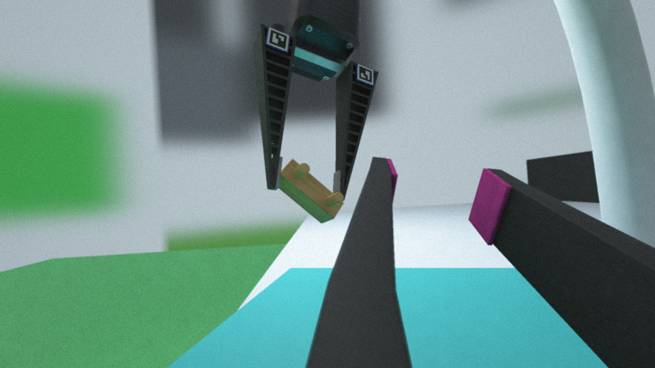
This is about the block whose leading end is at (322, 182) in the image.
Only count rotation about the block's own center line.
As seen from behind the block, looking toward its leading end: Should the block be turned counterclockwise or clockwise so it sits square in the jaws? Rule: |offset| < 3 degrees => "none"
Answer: Clockwise
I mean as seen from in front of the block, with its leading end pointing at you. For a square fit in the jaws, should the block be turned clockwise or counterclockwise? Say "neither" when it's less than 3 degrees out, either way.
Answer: Counterclockwise
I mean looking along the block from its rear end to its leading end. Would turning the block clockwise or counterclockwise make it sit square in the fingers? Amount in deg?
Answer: Clockwise, 31 degrees
